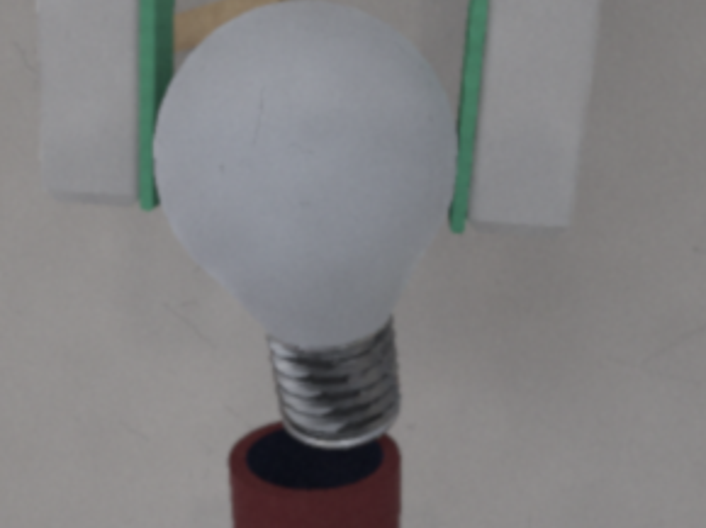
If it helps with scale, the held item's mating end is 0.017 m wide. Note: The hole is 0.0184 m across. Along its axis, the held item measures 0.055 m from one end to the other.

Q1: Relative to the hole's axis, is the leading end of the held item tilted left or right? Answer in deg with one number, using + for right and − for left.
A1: 6
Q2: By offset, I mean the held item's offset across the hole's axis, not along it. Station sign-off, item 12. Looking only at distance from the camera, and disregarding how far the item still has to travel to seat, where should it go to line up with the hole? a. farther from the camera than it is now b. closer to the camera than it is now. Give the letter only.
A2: b
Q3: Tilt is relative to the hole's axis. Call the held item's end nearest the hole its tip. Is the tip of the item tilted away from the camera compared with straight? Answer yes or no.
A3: yes
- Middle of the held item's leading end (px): (341, 412)
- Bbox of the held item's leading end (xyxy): [286, 378, 396, 449]
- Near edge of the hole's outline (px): (314, 490)
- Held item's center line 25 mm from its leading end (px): (319, 254)
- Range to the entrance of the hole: 13.4 cm
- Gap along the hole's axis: 3 mm
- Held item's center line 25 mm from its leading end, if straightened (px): (337, 237)
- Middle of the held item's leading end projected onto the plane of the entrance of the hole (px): (341, 430)
